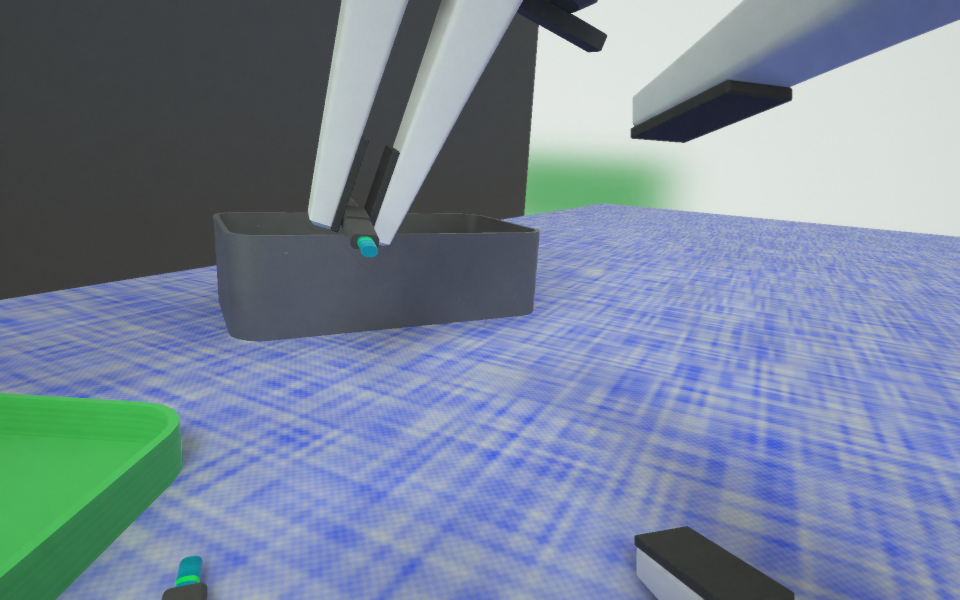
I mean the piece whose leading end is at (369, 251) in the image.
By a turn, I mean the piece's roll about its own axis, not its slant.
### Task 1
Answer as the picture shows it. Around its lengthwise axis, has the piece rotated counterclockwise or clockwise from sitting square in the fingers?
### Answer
counterclockwise
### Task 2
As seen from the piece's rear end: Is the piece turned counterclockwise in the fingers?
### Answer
no
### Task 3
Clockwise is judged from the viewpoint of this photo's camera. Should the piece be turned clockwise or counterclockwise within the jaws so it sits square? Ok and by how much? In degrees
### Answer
clockwise, 14.1°
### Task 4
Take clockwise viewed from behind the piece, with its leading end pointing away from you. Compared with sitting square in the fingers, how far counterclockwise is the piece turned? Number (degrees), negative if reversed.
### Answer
-14.1
